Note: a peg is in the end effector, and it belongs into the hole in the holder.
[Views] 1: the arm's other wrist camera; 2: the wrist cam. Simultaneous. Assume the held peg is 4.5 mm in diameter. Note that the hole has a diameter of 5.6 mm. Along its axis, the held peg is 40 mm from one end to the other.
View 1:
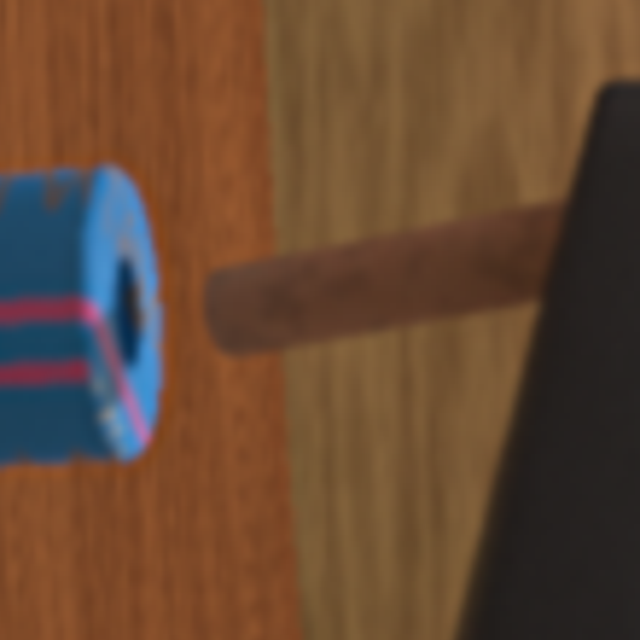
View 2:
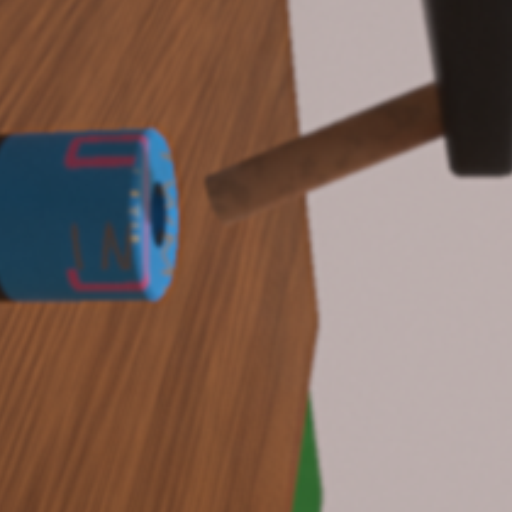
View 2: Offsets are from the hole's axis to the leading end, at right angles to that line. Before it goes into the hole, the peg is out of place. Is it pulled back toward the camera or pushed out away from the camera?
Pulled back
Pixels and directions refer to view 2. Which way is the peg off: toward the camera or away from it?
Toward the camera, 0.9 mm.
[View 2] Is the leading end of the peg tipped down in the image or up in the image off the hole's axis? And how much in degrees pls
Down, 21 degrees
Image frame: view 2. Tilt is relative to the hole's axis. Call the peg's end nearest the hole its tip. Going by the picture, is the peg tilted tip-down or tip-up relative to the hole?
tip-down
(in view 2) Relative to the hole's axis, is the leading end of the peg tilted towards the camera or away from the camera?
Away
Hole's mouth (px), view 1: [128, 313]
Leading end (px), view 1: [228, 313]
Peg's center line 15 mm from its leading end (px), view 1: [499, 260]
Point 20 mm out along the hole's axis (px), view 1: [532, 289]
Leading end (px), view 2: [217, 201]
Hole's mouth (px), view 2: [158, 214]
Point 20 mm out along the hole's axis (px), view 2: [395, 209]
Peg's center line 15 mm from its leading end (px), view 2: [383, 131]
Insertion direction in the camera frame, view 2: [-1.00, 0.01, 0.00]
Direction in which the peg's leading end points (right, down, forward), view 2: [-0.93, 0.36, 0.11]
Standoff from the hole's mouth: 5.3 mm
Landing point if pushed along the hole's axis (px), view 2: [155, 202]
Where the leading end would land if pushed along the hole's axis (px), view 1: [122, 319]
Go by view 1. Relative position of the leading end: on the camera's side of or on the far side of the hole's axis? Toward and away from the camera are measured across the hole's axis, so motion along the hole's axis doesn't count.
Camera's side
